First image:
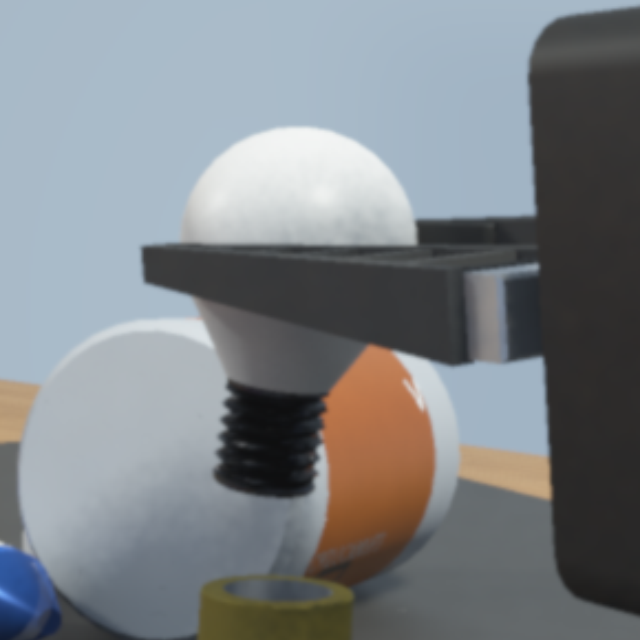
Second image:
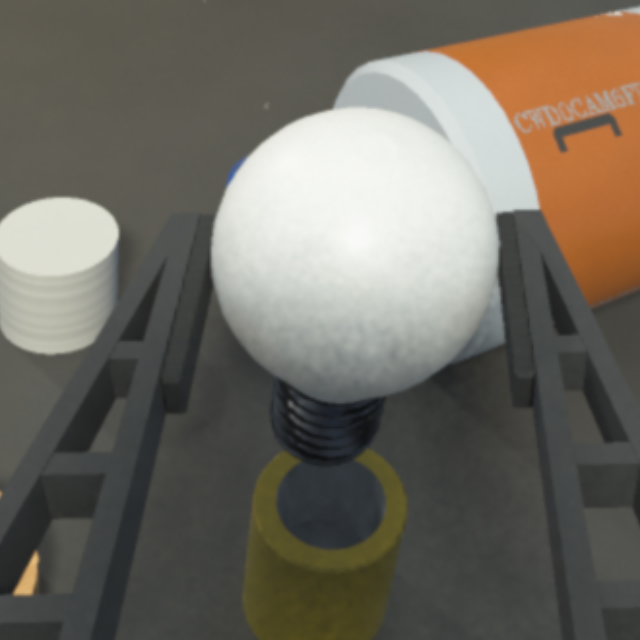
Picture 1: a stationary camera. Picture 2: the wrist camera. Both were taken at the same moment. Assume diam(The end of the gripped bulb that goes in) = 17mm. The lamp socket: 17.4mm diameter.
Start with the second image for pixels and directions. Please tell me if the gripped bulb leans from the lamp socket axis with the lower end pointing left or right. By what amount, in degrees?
Left, 1.3 degrees

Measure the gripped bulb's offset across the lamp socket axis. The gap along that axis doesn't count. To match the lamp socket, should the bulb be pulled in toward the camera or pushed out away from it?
Pulled in

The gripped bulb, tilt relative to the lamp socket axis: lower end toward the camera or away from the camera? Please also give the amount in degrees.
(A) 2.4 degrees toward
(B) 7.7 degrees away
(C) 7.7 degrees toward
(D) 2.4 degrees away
B

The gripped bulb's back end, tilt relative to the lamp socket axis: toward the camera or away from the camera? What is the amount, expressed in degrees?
Toward, 7.7 degrees

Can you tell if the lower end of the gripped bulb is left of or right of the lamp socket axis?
Left

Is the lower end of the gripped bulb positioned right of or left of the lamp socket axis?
Left

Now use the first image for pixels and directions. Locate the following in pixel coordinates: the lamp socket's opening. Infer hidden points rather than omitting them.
[277, 589]

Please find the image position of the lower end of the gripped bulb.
[263, 484]

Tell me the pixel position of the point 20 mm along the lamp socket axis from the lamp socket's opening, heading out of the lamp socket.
[285, 465]

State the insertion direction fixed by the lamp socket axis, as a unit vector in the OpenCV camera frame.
[-0.07, 1.00, 0.04]

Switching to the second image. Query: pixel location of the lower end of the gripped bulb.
[324, 418]

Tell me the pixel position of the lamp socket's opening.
[331, 500]

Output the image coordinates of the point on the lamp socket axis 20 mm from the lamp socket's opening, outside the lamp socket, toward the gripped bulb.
[345, 414]

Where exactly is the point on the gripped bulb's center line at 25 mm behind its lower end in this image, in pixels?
[344, 315]

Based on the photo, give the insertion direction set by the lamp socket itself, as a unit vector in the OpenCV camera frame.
[-0.16, 0.84, 0.51]

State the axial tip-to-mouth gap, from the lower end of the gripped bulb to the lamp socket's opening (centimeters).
1.68 cm

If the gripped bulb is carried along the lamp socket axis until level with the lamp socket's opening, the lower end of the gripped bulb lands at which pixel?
[313, 490]

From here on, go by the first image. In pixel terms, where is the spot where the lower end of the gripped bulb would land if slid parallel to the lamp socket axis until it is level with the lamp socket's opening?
[257, 589]
